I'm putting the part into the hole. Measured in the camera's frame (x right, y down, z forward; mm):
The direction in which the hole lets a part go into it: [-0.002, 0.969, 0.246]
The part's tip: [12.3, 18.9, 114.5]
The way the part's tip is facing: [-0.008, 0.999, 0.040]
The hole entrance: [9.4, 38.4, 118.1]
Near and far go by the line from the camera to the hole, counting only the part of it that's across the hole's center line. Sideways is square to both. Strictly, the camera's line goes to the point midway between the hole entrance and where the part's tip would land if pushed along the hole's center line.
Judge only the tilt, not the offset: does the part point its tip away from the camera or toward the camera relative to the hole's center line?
Toward

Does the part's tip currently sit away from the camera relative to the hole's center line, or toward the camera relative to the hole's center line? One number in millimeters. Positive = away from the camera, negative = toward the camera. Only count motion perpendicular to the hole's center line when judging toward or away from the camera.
1.6

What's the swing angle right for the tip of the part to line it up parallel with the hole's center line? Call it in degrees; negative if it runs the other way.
-1

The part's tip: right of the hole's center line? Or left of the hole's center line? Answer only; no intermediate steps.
Right
